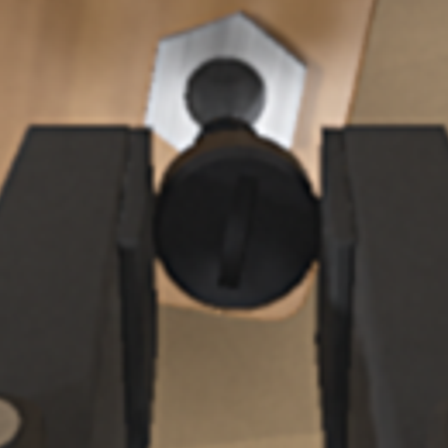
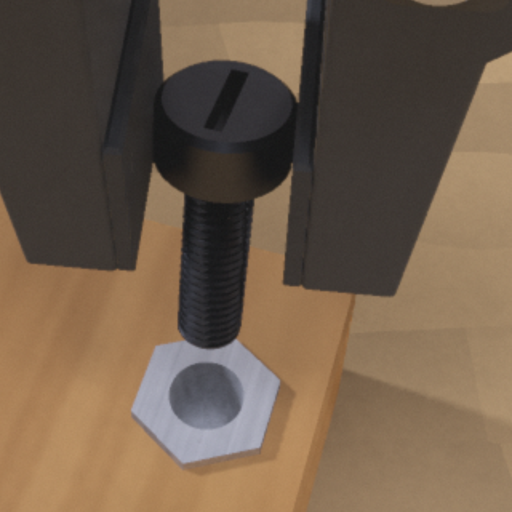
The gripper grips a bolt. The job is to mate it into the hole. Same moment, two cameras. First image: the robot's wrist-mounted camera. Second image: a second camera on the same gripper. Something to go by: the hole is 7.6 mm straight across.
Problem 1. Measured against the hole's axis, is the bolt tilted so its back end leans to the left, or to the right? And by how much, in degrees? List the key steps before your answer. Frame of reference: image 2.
Tip at [209, 326]
20 mm back along its center line: [221, 165]
If it were straight, that would be at [212, 193]
The difference has a component of 8.7 px to the right
At about 12.38 px/mm, that's 8.7 / 12.38 = 0.7 mm
Its back end leans asin(0.7 / 20) = 2° that way, so its tip points to the left
Answer: right, 2 degrees
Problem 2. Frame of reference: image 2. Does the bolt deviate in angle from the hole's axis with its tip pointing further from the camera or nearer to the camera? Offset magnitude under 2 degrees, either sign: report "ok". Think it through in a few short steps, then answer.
Tip at [209, 326]
20 mm back along its center line: [221, 165]
If it were straight, that would be at [212, 193]
The difference has a component of 30.8 px further from the camera
At about 9.73 px/mm, that's 30.8 / 9.73 = 3.2 mm
Its back end leans asin(3.2 / 20) = 9° that way, so its tip points nearer to the camera
Answer: nearer
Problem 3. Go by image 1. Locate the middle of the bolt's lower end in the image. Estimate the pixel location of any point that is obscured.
[227, 149]
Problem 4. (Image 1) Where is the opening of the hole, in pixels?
[225, 96]
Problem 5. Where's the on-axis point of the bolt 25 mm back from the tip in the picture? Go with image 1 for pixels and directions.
[237, 225]
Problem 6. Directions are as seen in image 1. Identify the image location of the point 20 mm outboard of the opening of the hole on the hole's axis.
[226, 180]
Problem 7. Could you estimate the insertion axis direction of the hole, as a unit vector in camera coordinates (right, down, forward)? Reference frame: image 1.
[-0.01, -0.40, 0.92]
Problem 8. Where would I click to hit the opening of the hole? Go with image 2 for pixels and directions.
[206, 395]
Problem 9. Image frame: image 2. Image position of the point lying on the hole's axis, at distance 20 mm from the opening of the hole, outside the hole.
[209, 284]
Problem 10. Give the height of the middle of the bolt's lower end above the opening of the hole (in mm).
13.2 mm
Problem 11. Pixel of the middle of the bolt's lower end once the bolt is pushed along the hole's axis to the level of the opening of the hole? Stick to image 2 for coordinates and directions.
[207, 395]
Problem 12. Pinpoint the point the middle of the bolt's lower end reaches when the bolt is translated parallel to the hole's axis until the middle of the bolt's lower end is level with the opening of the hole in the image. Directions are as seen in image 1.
[226, 96]
